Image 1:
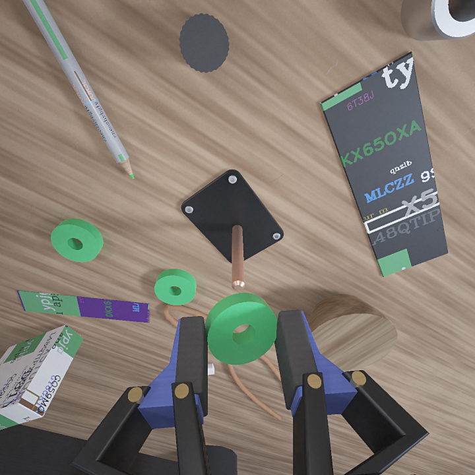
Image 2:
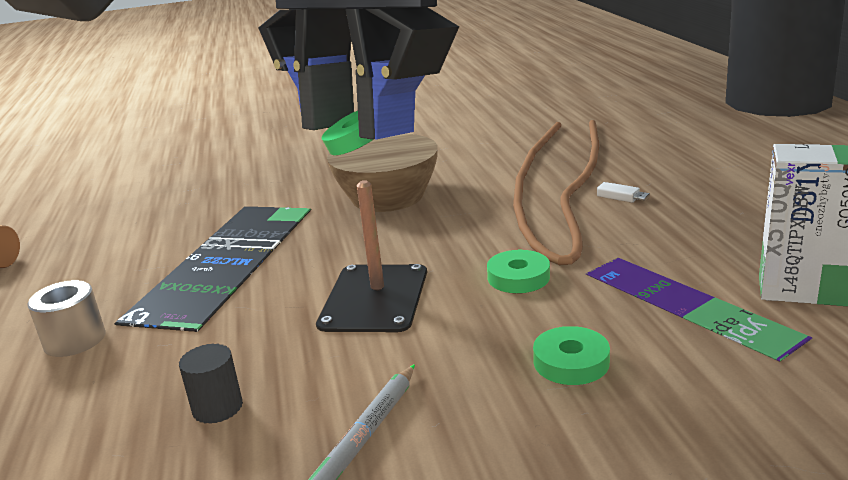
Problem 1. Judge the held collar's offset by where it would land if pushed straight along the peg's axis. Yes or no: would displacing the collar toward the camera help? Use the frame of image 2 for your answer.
Yes
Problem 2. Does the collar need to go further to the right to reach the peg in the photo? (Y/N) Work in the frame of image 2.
N
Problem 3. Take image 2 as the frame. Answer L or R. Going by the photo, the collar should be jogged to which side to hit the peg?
L
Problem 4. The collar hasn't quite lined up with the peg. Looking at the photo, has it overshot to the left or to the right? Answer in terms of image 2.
It has overshot to the right.
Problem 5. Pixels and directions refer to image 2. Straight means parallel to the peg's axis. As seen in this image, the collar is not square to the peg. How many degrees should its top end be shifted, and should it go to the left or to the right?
21 degrees, to the right
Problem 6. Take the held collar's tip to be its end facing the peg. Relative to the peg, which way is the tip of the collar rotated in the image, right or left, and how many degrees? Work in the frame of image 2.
Right, 21 degrees
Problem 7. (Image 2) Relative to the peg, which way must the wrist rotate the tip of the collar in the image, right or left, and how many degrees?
Left, 21 degrees
